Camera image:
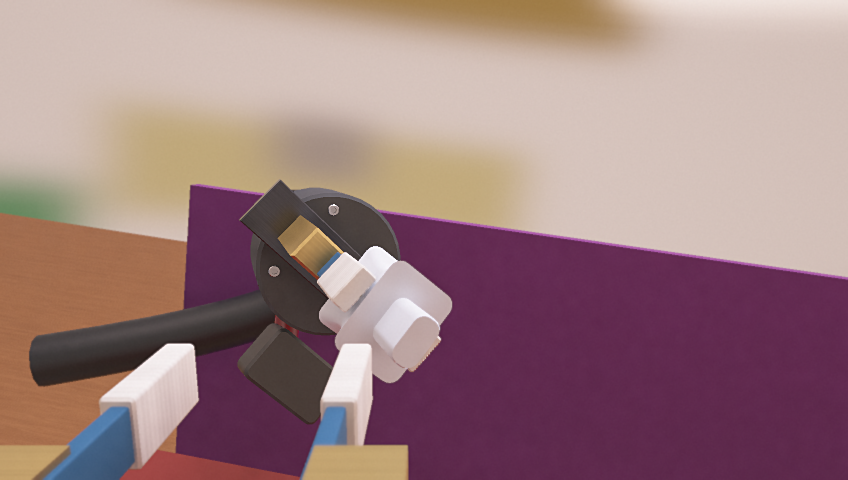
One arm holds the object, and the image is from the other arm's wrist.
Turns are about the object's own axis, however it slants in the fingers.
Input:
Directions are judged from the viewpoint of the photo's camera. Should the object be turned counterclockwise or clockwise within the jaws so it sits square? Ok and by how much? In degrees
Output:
5.3 deg clockwise
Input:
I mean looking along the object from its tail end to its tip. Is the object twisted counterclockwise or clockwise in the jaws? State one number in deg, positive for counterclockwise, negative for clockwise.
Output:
-5.3
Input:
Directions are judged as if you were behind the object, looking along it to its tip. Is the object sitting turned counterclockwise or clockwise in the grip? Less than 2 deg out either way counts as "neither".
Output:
clockwise
